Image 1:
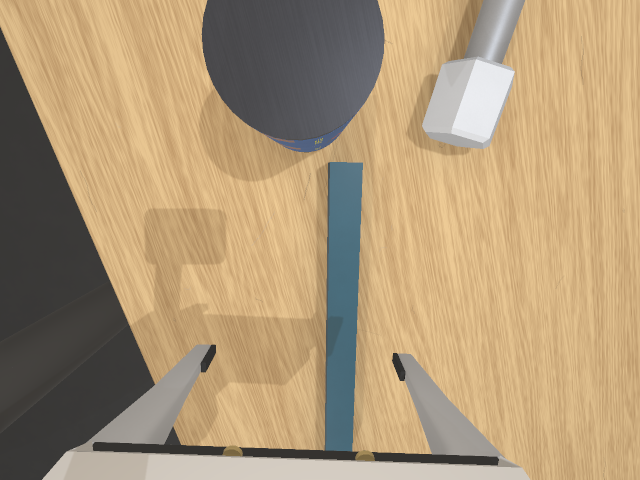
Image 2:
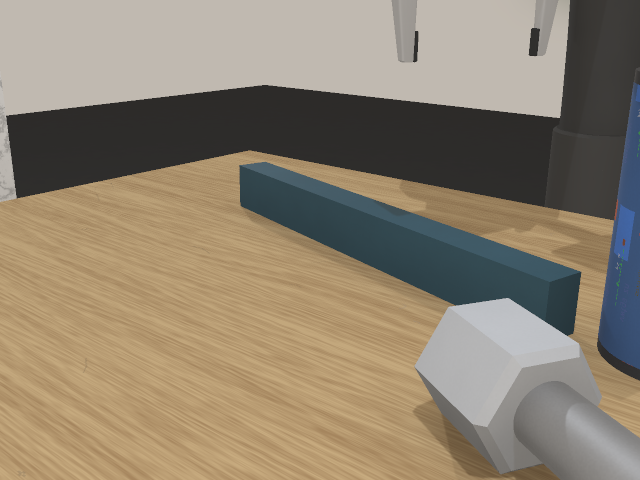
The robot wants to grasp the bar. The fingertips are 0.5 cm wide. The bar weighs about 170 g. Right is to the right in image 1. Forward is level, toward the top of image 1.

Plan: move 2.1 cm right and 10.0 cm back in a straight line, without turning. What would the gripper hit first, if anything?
Nothing
